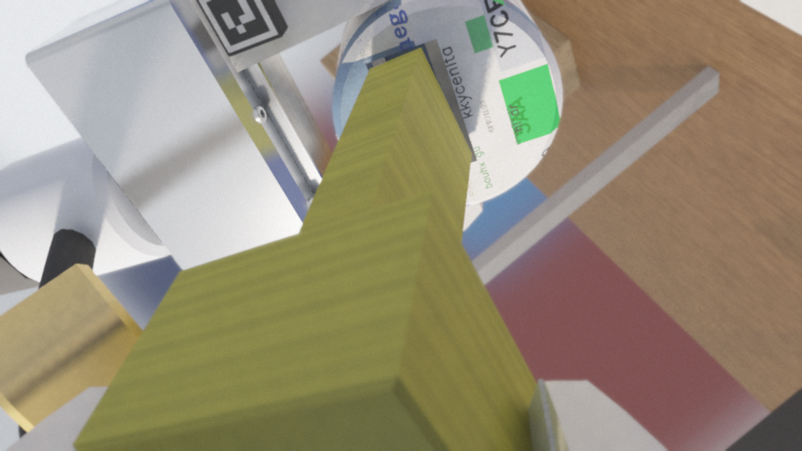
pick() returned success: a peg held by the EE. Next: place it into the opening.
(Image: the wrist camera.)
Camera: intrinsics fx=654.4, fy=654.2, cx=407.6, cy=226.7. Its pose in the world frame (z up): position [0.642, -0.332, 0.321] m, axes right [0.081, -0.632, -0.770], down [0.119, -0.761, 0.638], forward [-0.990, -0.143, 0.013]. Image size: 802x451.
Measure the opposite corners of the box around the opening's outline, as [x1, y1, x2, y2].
[365, 38, 477, 181]
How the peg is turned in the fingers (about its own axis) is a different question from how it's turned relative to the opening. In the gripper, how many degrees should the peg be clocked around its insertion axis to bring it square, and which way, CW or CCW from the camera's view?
27° CW
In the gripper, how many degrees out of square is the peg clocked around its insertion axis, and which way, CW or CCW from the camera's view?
27° CCW
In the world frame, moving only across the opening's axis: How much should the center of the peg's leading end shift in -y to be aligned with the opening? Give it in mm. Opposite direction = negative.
2
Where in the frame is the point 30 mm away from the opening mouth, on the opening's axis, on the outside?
(430,167)
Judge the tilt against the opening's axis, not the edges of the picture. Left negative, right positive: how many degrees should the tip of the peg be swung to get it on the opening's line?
-10°
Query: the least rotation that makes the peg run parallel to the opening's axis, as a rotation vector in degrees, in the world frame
[4, 9, -2]
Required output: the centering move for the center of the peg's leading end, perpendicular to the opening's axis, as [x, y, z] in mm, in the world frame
[-0.9, -2.0, 0.6]
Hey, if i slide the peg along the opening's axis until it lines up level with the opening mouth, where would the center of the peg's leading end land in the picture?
(421,107)
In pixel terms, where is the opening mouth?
(424,114)
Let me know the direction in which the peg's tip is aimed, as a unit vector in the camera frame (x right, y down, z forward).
[0.14, -0.61, 0.78]
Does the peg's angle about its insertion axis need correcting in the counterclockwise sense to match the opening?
No.
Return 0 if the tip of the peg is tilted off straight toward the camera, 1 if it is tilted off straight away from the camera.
0
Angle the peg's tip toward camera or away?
away
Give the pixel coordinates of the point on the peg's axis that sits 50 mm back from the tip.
(394,222)
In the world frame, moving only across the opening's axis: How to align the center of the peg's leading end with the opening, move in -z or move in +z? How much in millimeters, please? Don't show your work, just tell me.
+z, 1 mm
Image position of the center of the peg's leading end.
(422,112)
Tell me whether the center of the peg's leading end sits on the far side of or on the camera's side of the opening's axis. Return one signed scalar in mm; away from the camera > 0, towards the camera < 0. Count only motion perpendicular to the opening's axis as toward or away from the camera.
-2
